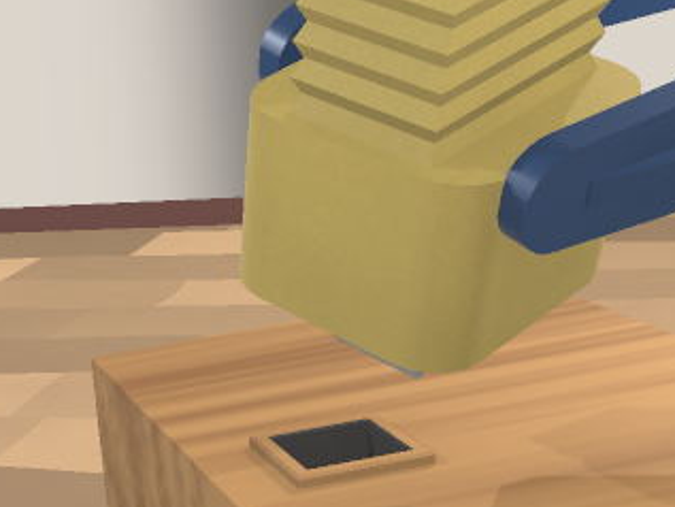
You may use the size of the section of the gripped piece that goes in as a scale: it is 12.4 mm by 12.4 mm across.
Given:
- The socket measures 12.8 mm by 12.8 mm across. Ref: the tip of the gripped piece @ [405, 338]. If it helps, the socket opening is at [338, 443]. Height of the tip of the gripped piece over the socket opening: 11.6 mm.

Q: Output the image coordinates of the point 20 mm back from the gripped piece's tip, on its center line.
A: [428, 191]

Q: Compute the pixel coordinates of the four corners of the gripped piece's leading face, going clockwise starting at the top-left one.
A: [336, 339], [395, 299], [476, 337], [416, 379]

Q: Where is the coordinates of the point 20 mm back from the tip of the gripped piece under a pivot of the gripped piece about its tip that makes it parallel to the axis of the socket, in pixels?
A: [400, 172]

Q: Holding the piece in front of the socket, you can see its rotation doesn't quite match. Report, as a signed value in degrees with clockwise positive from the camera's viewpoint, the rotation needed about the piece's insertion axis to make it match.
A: +29.7 degrees

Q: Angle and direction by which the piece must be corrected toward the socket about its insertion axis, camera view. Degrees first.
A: 29.7° clockwise

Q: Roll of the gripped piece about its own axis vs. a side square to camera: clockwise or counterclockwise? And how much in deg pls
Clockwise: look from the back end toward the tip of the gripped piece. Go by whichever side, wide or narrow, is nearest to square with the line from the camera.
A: 31.7° clockwise

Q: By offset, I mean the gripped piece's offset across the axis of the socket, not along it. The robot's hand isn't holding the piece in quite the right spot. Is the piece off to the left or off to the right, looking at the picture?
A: It's off to the right.

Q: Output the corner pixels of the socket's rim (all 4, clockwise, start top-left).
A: [270, 437], [366, 419], [410, 449], [308, 468]

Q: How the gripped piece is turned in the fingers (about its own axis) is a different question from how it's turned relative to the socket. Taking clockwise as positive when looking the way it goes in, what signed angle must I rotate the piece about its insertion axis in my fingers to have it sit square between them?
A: 13.2°

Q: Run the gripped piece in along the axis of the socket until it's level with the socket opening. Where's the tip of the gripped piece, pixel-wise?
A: [409, 428]

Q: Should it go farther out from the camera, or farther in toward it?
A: Farther in toward the camera, 4.1 mm.

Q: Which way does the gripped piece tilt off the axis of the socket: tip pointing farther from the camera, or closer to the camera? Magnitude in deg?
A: 18.9° farther

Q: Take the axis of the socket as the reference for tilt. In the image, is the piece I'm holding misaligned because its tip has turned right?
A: No

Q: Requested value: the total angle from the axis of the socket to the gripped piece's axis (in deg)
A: 20.5
